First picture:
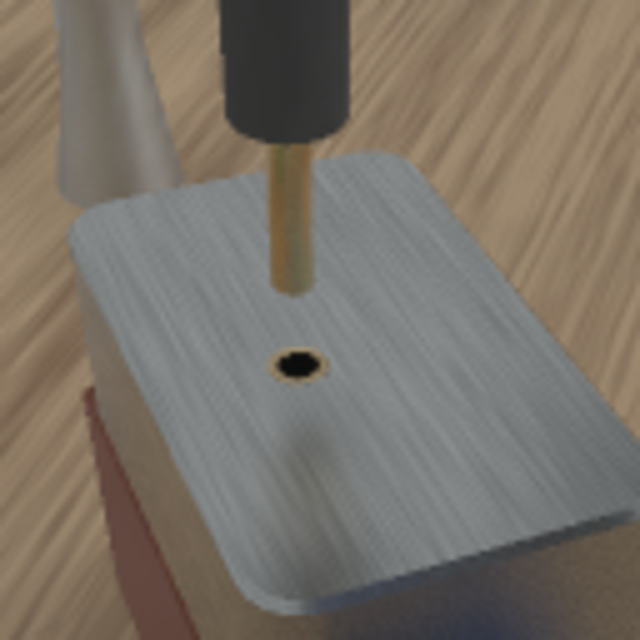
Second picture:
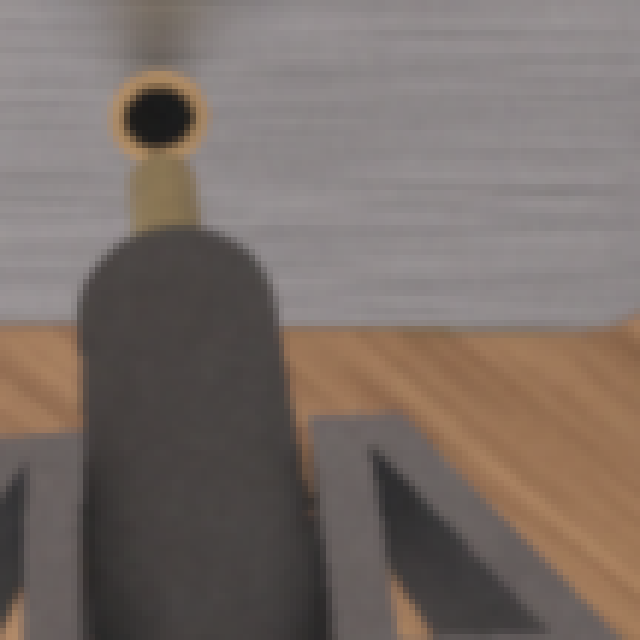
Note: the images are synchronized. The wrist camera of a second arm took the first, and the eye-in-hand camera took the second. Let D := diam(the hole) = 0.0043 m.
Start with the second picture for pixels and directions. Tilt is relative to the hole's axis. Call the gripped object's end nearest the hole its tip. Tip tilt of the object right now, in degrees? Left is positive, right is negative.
+2°
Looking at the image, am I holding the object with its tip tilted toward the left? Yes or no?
Yes
